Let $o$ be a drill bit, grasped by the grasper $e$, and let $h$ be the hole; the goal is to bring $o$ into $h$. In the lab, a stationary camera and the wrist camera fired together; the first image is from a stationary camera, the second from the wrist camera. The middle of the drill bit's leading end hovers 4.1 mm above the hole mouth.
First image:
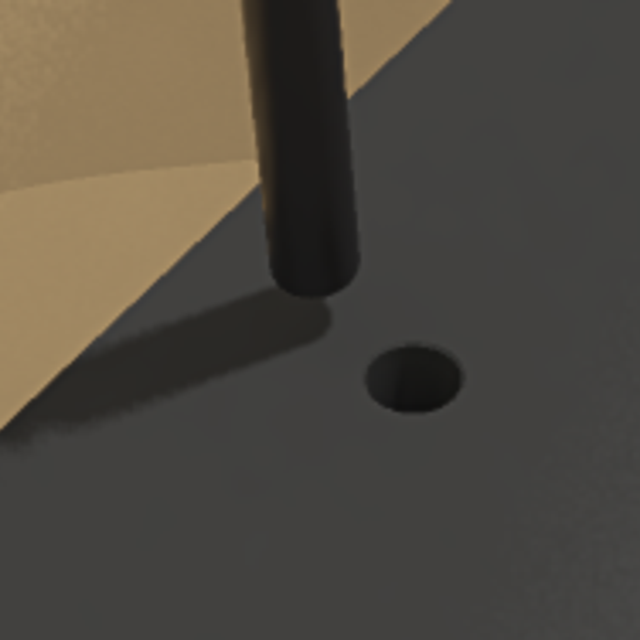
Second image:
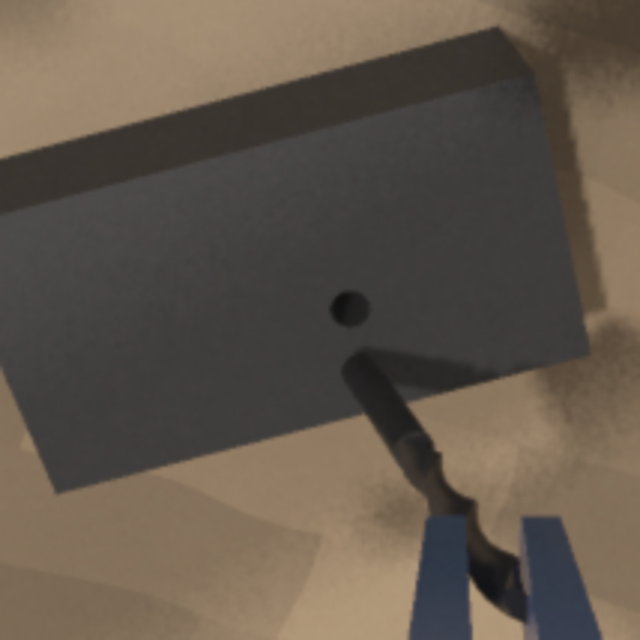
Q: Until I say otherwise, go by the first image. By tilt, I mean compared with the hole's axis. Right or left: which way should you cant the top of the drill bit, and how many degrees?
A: Right, 3.5 degrees
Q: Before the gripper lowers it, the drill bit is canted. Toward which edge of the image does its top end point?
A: Left
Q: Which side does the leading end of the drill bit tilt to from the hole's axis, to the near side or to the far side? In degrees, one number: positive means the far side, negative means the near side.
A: 11.0
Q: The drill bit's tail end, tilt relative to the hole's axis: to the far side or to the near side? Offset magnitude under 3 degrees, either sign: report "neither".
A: Near side
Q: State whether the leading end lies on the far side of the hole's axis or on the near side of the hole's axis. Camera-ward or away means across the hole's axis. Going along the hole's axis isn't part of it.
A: Far side
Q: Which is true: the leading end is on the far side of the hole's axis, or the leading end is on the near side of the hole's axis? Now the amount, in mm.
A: 5.8 mm to the far side
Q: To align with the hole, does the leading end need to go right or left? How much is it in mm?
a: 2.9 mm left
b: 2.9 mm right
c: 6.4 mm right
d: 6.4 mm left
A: c
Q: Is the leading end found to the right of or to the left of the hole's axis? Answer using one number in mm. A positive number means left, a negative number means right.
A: 6.4
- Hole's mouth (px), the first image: [413, 377]
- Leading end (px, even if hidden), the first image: [315, 266]
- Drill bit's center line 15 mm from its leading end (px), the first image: [301, 123]
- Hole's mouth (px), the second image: [350, 309]
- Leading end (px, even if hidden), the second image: [358, 369]
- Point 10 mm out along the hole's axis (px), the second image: [353, 335]
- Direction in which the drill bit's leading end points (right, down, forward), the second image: [-0.27, -0.33, 0.91]
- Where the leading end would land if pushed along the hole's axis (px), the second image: [357, 358]
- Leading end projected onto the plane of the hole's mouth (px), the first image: [314, 313]
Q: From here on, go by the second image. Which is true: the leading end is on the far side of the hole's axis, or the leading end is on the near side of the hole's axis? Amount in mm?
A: 8.7 mm to the far side
